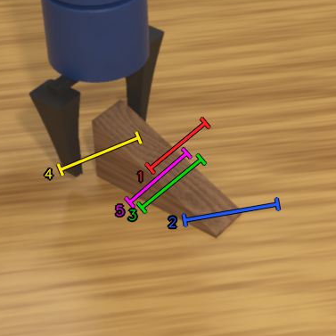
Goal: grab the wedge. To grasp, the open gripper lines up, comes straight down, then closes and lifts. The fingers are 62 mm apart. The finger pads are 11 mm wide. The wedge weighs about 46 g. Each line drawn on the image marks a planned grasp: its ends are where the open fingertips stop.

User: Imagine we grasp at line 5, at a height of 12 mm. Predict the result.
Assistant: It's held firmly, and lifts cleanly.
